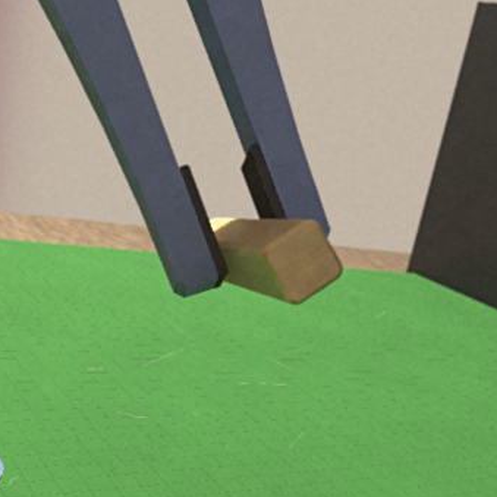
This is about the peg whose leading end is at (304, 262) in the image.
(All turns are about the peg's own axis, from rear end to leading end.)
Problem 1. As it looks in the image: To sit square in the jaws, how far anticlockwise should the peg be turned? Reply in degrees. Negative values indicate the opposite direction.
-15
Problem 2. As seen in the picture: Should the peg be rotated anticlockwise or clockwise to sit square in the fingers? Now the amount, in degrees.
15° clockwise
